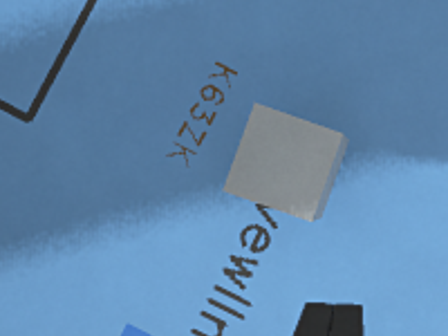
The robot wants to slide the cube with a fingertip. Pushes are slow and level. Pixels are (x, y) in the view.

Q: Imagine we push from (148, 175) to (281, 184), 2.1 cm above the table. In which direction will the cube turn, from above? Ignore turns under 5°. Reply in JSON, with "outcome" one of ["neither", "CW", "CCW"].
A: {"outcome": "CCW"}
